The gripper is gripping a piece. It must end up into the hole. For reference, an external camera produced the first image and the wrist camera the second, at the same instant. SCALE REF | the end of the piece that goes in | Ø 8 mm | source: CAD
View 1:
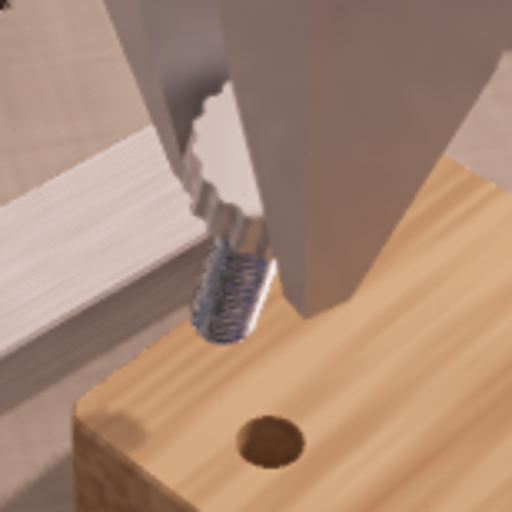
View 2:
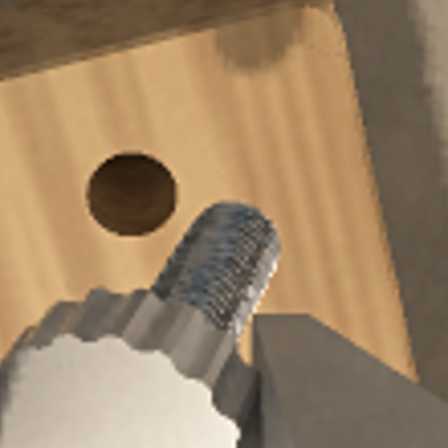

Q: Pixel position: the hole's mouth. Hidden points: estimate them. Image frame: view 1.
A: [270, 442]

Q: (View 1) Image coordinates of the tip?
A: [220, 318]

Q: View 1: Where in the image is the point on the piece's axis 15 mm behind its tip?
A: [244, 252]

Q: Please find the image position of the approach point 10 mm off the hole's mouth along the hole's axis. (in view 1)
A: [272, 386]

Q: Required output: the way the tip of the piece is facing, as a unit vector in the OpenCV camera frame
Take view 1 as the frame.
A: [-0.14, 0.47, 0.87]

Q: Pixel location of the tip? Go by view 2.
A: [235, 242]

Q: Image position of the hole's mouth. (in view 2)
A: [131, 195]

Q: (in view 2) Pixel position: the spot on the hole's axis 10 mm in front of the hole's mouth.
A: [132, 239]

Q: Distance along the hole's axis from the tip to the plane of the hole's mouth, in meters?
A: 0.0149 m

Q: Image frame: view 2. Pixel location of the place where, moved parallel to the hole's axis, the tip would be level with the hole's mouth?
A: [225, 175]

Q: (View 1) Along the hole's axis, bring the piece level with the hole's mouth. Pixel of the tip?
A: [218, 402]

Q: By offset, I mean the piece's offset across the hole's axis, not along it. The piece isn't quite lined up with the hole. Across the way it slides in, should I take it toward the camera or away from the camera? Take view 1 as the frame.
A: toward

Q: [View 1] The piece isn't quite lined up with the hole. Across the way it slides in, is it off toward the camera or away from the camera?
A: away

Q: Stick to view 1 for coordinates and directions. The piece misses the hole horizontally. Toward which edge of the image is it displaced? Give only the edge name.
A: left

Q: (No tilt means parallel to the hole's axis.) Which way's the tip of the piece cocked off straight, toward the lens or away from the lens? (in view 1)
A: Away

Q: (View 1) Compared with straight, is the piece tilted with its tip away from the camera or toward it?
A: It's tilted with its tip away from the camera.

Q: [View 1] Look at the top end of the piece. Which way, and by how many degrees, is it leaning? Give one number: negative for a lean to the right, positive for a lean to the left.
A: -9.9°

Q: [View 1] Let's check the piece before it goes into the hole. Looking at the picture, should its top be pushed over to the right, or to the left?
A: Left
